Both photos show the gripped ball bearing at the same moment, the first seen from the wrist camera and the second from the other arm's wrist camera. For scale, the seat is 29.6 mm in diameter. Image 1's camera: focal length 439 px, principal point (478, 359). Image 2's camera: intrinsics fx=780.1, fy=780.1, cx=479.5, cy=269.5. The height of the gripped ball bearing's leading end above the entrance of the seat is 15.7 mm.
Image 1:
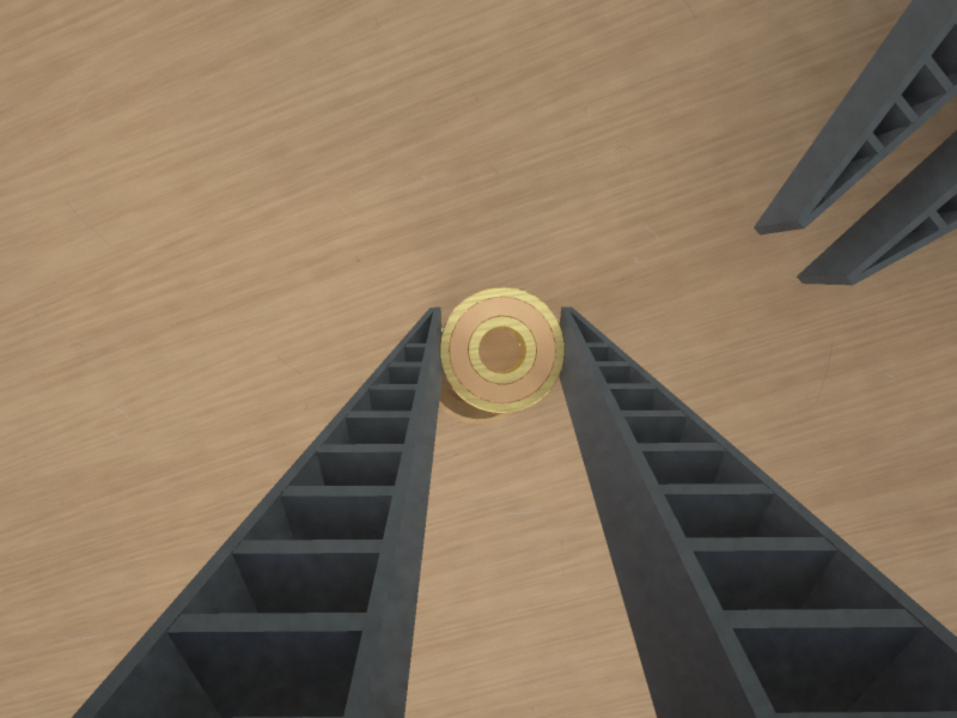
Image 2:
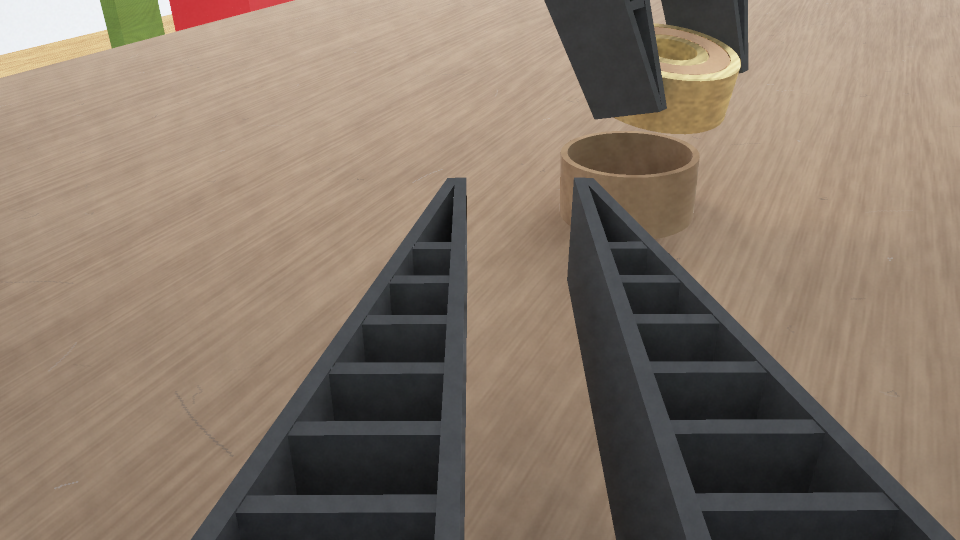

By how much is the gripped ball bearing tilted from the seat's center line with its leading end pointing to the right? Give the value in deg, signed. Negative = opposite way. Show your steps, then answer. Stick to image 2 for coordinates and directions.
Leading end at (657, 101)
10 mm back along its center line: (668, 57)
If it were straight, that would be at (661, 54)
The difference has a component of 7.5 px to the right
At about 4.87 px/mm, that's 7.5 / 4.87 = 1.5 mm
Its tail end leans asin(1.5 / 10) = 9° that way, so its leading end points to the left
=> -9

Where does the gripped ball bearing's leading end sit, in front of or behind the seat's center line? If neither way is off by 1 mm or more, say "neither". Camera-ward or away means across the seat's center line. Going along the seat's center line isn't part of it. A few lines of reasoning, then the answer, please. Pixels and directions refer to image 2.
Image 2: leading end at (657, 101), seat at (629, 152)
Image 1: leading end at (499, 349), seat at (478, 372)
Let g be the gap along the axis, d the offset away from image 2's camera, and s the offset to the right in image 2
s ≈ 5.5 mm
In image 2 it looks 11.2 mm out along the axis: 0.94 g + 0.34 d - 0.01 s = 11.2
In image 1 it looks 4.7 mm across the axis (right is positive): -0.77 d - 0.63 s = 4.7
Solving: g = 15.8 mm, d = -10.6 mm
=> in front

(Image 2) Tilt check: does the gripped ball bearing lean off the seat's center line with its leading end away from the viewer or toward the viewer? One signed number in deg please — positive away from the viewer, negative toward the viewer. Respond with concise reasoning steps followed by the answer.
If it were straight, the gripped ball bearing would be seen about 74° from end-on
It's seen about 66° from end-on
Its tail end leans 74 - 66 = 8° toward the viewer, so its leading end points away from the viewer
=> 8

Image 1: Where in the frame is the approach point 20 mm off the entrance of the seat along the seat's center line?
(476, 393)

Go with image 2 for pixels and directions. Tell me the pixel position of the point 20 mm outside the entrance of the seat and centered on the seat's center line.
(634, 68)

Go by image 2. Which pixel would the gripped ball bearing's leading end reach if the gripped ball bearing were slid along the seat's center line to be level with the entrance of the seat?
(652, 169)

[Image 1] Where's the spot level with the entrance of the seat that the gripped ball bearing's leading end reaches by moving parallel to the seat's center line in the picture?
(498, 338)
